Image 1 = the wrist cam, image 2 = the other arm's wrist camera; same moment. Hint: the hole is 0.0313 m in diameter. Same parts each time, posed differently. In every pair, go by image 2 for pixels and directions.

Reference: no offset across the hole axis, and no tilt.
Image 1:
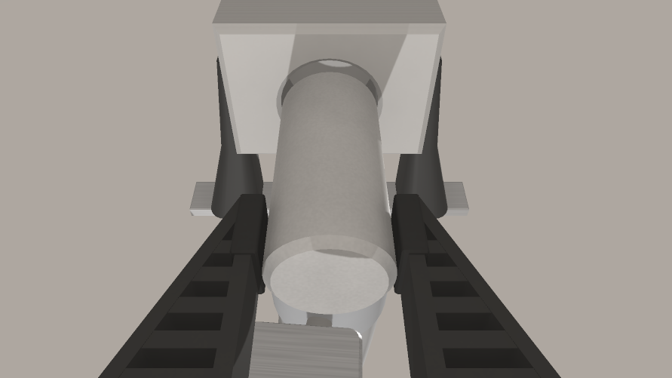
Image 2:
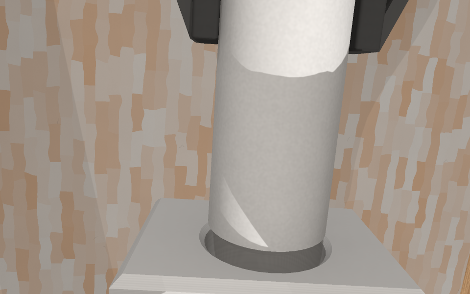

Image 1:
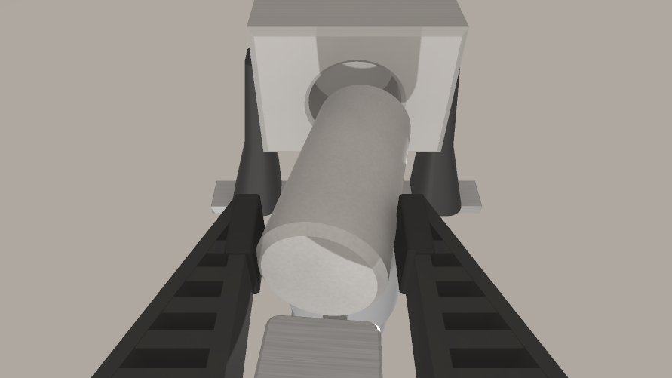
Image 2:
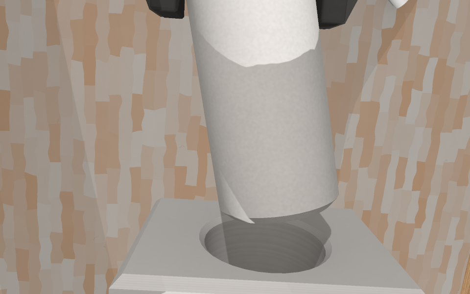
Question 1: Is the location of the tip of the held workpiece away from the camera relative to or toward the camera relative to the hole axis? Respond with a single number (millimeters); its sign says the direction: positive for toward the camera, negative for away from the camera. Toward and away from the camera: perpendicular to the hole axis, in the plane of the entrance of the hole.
0
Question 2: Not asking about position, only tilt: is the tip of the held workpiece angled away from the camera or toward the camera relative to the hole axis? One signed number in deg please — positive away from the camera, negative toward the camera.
-3
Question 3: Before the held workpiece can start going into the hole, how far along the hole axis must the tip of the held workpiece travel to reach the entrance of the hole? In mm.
9 mm
